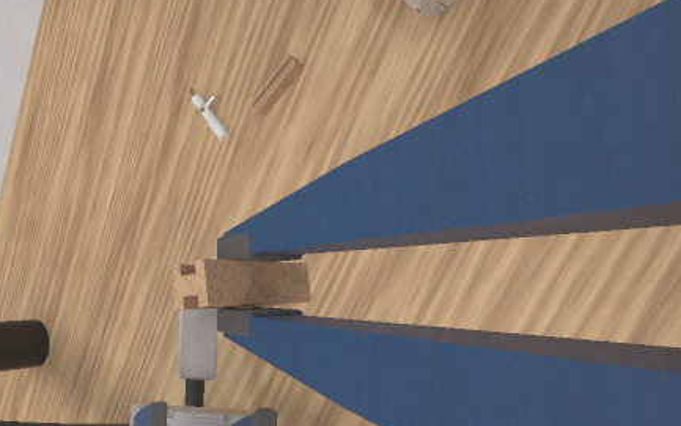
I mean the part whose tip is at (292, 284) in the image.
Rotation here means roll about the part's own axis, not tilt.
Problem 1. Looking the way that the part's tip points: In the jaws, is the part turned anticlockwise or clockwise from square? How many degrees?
Anticlockwise, 8°
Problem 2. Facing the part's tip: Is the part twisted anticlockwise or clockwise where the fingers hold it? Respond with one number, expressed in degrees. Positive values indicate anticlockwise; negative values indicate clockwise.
-8
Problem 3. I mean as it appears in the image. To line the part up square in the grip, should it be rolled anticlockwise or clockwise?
Clockwise
